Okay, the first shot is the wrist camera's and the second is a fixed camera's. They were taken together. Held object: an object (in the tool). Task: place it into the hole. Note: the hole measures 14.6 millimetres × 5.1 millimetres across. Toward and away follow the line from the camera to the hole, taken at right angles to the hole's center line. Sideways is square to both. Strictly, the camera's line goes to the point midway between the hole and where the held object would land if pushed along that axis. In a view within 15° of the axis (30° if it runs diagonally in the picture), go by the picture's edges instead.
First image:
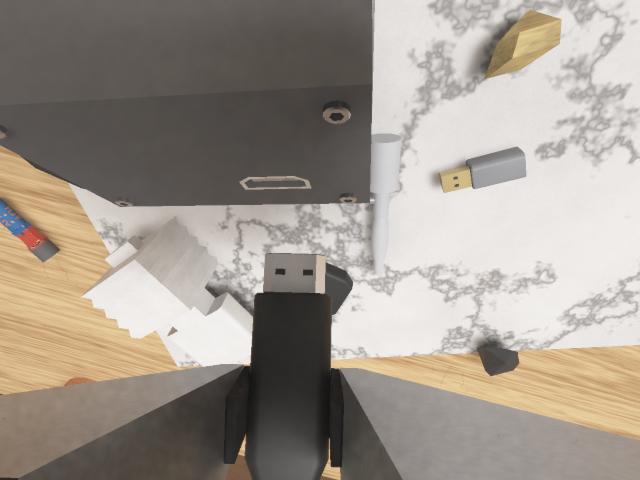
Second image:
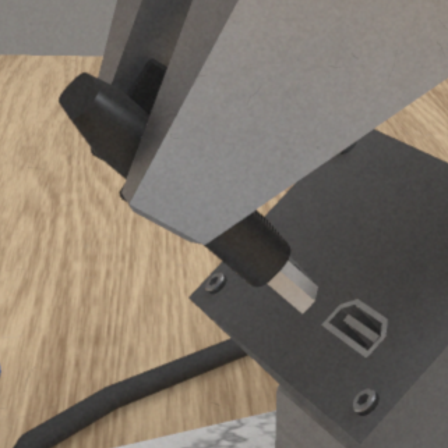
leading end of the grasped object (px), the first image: (295,254)
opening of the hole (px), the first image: (274,182)
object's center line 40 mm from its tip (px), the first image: (287,442)
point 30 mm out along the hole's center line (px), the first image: (265,311)
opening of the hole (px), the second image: (358,325)
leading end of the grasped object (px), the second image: (298,286)
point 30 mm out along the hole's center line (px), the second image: (246,211)
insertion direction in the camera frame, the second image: [0.58, 0.66, 0.48]
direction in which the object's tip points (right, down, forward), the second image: [0.62, 0.61, 0.48]
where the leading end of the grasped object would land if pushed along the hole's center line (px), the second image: (361,348)
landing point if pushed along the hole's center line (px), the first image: (298,187)
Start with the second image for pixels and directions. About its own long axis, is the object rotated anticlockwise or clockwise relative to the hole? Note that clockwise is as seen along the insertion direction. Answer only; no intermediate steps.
clockwise
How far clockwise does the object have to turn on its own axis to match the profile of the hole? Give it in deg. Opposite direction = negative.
-7.7
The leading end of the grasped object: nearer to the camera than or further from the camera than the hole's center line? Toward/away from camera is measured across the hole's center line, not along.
nearer
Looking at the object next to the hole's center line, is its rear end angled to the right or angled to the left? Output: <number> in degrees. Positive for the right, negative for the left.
-3.7
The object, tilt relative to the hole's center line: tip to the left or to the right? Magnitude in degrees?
right, 3.7°
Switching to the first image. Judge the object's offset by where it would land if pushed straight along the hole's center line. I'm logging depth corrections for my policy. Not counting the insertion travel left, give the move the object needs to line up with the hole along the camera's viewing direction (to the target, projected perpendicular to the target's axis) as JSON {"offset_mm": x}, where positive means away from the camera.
{"offset_mm": -1.5}
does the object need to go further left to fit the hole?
yes
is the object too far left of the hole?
no
